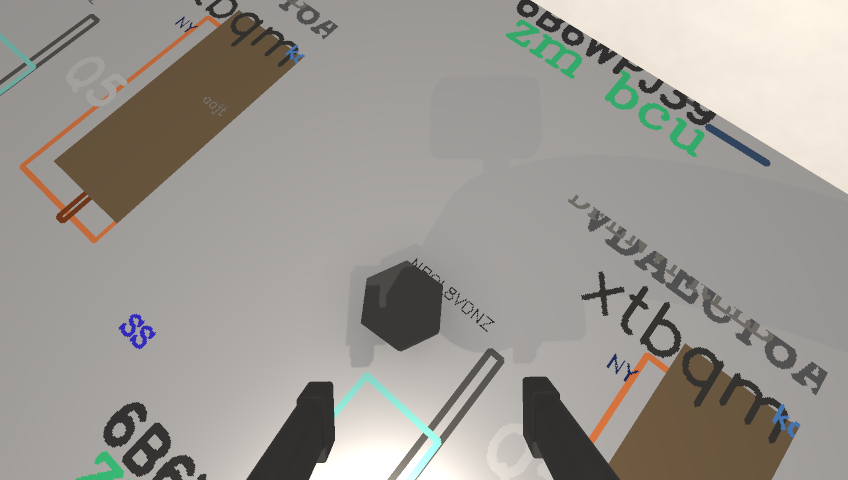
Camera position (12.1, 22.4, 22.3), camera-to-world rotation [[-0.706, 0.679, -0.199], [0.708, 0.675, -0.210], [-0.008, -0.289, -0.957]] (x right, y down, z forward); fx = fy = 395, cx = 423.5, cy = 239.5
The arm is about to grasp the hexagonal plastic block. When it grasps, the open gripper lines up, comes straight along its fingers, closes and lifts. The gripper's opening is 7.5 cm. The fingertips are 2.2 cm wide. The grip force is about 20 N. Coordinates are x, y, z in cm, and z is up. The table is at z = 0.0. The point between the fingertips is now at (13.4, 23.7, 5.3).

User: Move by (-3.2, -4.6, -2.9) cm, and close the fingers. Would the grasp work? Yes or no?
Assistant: Yes

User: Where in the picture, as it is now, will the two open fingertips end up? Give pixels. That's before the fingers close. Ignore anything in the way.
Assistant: (334, 287) and (482, 283)
